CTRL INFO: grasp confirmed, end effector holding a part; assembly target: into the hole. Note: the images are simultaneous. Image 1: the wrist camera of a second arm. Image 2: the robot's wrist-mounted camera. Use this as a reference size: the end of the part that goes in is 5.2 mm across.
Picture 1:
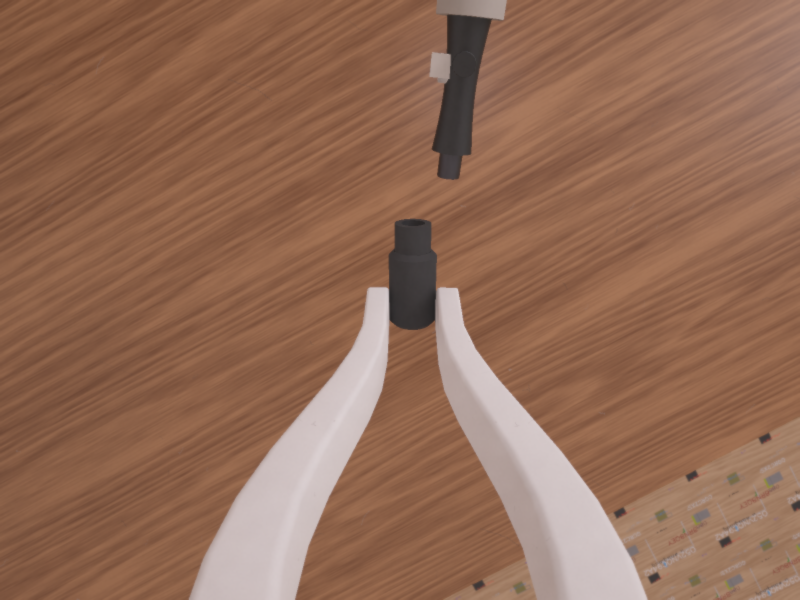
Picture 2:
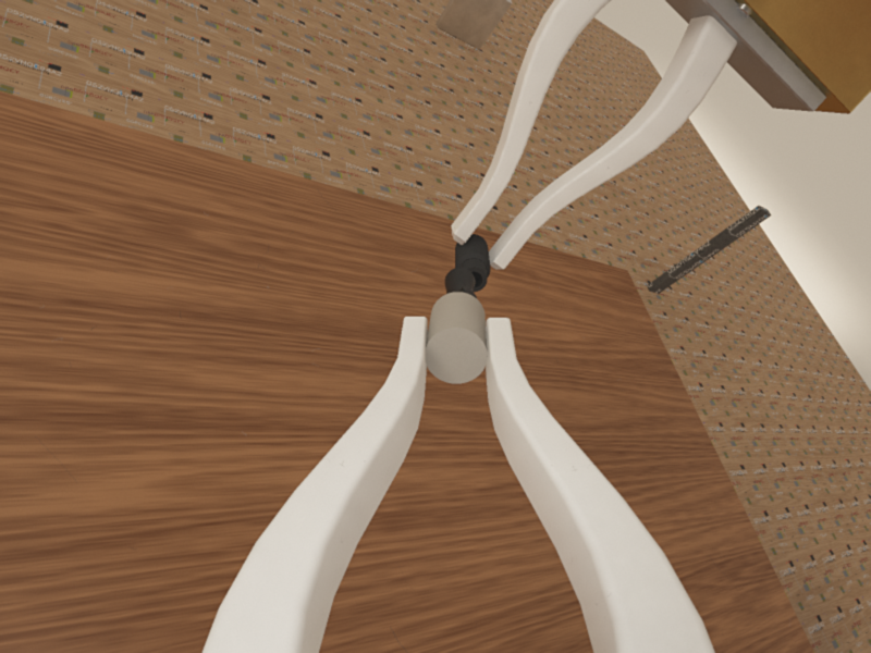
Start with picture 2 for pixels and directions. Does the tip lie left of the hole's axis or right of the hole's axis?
Left
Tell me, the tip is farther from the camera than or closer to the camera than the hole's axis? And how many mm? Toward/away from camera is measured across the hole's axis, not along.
7 mm closer
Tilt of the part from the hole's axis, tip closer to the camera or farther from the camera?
Farther
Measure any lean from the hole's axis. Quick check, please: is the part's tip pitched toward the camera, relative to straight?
No
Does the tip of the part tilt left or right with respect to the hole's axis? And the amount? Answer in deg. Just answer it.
1° right
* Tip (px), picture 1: (448, 176)
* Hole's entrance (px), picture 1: (413, 223)
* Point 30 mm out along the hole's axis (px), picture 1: (414, 90)
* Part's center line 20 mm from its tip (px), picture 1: (460, 83)
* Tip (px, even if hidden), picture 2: (460, 275)
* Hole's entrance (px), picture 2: (473, 279)
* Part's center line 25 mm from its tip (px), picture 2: (458, 306)
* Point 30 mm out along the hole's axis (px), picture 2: (476, 327)
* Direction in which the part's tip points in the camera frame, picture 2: [0.06, -0.41, 0.91]
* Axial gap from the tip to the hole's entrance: 12 mm
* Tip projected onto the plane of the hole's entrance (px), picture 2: (459, 260)
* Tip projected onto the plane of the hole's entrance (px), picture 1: (446, 226)
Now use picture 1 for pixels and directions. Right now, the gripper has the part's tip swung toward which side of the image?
Left
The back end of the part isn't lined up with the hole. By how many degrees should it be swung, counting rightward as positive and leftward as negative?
-6°
